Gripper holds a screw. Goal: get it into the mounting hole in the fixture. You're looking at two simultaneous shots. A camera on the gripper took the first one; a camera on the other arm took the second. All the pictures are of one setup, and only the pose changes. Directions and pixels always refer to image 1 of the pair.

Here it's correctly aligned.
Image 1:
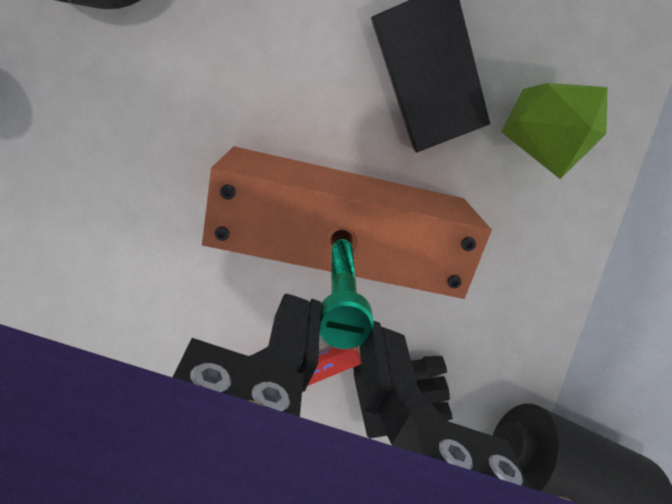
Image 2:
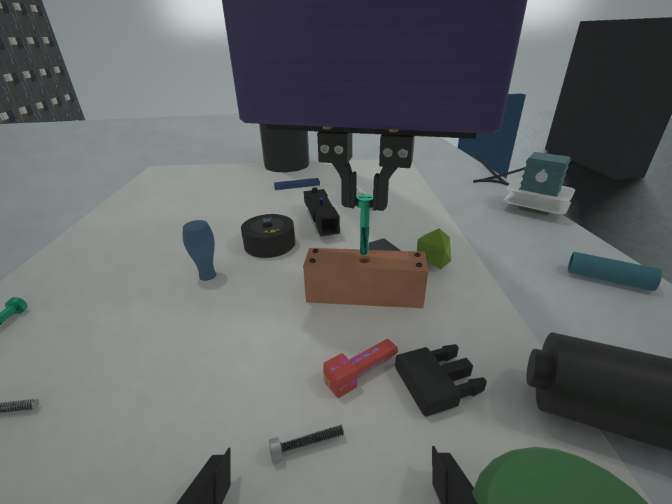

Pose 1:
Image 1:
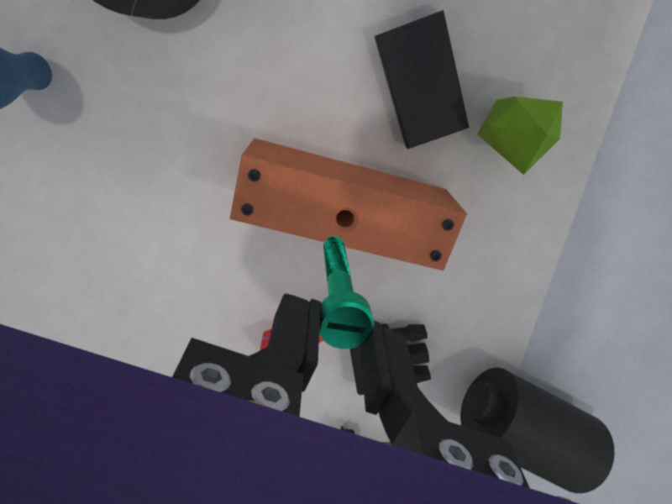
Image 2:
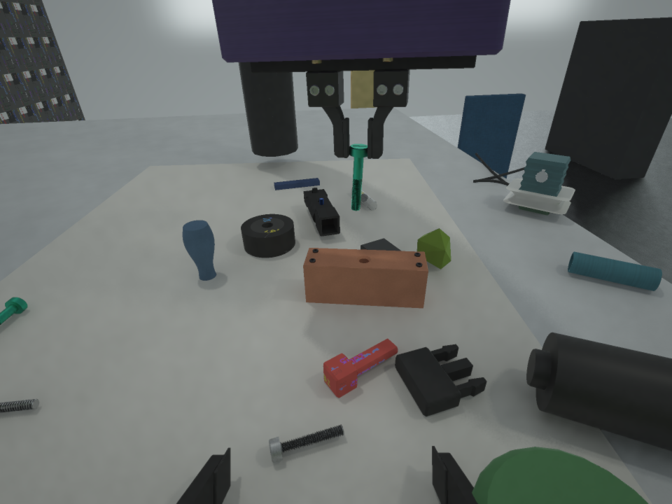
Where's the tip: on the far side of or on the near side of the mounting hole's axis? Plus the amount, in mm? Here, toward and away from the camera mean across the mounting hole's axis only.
6 mm to the near side
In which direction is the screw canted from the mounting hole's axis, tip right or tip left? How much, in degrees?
2° left
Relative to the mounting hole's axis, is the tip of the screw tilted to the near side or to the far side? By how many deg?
1° to the near side
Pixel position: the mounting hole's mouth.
[345, 219]
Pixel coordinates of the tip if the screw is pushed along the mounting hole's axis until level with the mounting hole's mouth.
[331, 205]
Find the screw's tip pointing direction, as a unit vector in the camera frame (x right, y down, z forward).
[-0.07, -0.43, 0.90]
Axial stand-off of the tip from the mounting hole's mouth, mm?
35 mm

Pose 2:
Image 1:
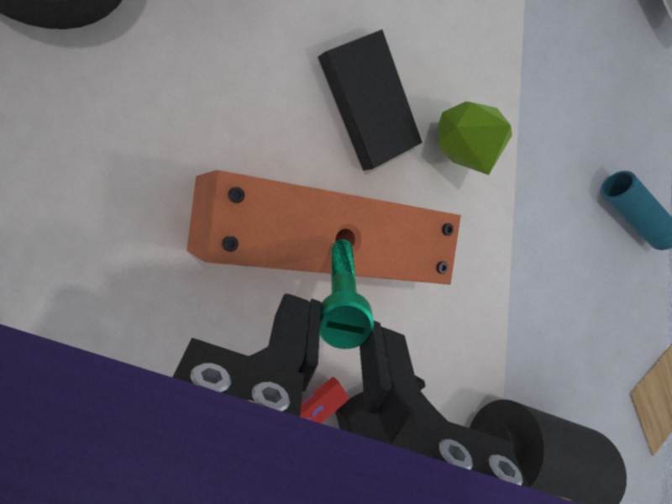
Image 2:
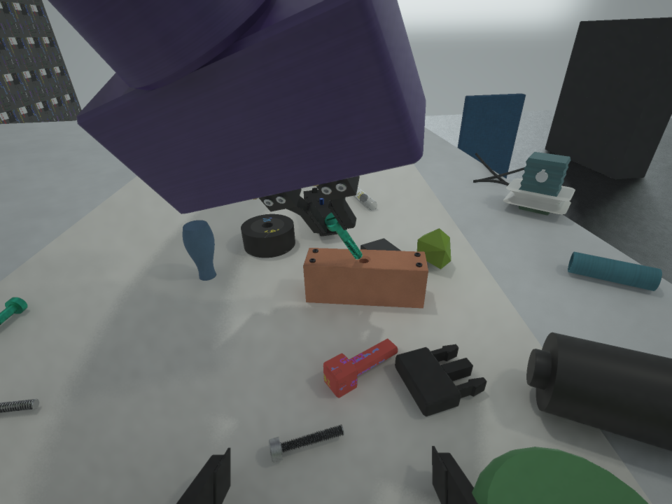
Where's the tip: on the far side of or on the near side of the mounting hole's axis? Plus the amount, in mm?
3 mm to the near side
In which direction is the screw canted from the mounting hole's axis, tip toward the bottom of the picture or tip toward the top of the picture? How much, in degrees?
22° up
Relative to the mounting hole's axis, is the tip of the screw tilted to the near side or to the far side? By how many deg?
22° to the far side
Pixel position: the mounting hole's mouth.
[347, 240]
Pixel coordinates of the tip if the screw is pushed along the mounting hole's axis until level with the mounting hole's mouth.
[335, 247]
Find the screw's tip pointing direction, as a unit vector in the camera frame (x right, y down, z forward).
[-0.01, -0.40, 0.91]
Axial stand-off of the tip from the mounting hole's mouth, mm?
4 mm
